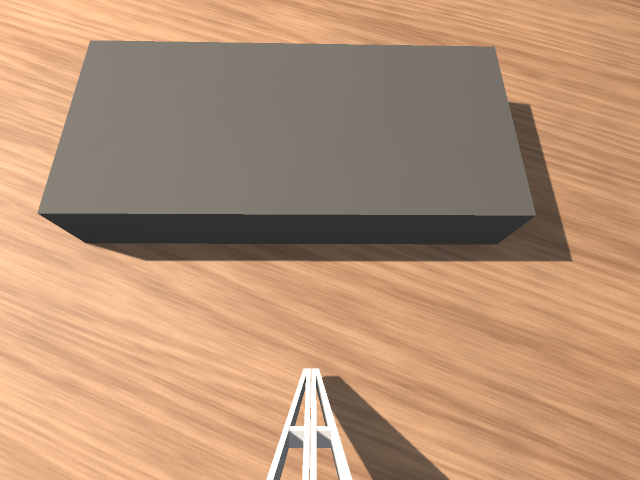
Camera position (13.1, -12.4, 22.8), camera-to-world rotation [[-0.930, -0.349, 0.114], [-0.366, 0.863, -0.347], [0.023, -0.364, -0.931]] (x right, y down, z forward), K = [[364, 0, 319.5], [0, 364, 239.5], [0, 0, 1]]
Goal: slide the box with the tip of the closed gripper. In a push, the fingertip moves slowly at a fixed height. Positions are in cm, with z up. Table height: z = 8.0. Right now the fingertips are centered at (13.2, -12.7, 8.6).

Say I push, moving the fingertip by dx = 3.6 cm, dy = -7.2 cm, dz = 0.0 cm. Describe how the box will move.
It slides along with almost no turn.
